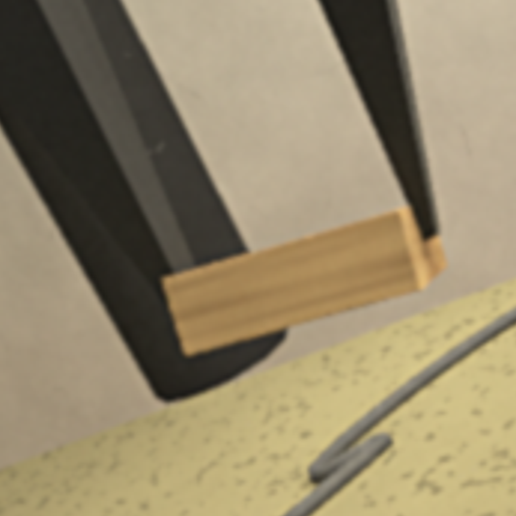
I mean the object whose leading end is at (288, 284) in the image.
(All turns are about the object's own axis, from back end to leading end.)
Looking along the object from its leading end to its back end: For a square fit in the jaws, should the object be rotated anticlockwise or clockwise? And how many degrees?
8° anticlockwise
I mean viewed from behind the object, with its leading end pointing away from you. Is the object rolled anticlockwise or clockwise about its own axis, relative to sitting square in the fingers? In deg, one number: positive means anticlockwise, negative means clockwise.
+8
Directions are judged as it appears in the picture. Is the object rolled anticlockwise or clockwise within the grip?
clockwise
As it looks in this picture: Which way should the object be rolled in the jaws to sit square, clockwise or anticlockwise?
anticlockwise
